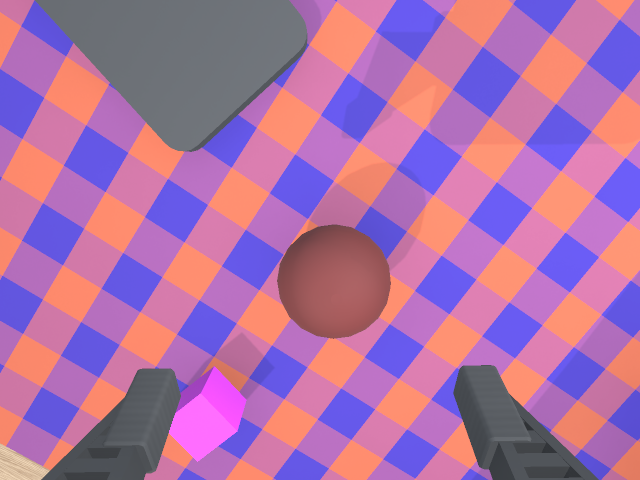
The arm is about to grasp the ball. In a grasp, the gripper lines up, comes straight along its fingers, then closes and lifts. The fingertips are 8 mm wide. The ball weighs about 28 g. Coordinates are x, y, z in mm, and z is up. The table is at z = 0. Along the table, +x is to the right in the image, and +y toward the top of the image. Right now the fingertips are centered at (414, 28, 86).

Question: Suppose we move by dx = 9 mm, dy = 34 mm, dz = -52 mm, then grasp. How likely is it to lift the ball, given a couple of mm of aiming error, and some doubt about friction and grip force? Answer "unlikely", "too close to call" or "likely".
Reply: unlikely

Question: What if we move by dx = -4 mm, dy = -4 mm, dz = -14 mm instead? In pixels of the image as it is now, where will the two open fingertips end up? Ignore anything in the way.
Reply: (183, 370) and (424, 367)

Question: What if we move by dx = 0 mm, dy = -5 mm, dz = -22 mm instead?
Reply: (204, 357) and (429, 355)

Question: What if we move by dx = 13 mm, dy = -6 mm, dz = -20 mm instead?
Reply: (247, 365) and (475, 362)

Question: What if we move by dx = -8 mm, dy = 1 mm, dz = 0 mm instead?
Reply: (143, 377) and (422, 374)

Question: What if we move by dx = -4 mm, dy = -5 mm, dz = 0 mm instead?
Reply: (164, 400) and (438, 397)

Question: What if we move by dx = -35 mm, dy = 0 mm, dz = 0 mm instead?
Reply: (34, 383) and (313, 380)
